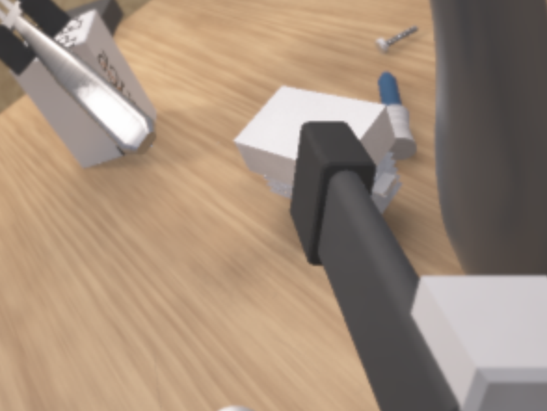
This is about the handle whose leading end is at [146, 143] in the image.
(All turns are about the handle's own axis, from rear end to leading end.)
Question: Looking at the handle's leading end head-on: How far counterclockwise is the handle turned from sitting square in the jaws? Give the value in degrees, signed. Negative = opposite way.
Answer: 10
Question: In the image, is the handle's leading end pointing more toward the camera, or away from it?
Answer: Toward
